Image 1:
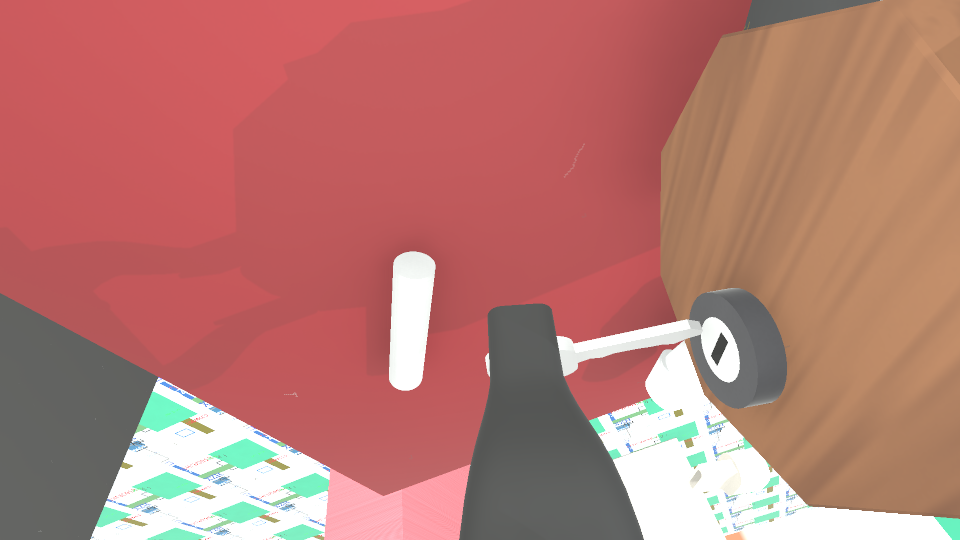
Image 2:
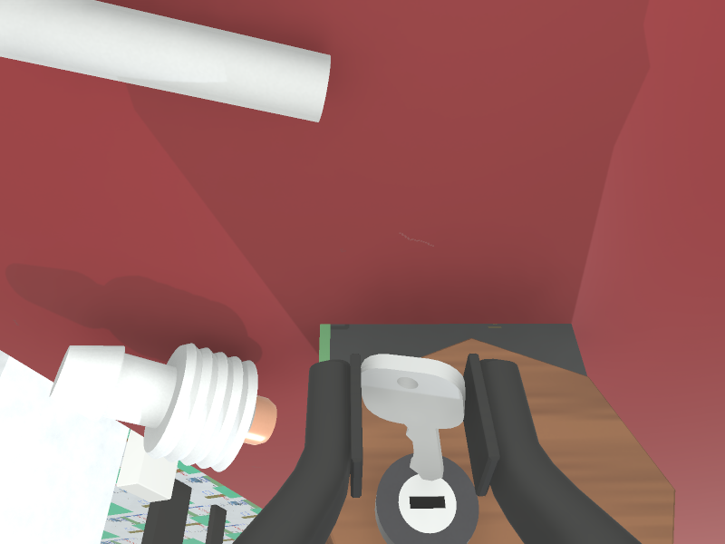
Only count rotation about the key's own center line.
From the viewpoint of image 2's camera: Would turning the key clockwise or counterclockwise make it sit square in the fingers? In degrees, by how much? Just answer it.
15° counterclockwise
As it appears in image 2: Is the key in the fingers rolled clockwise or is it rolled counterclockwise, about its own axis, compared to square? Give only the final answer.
clockwise
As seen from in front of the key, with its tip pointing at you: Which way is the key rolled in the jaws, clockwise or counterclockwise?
counterclockwise
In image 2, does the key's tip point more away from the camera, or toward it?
away
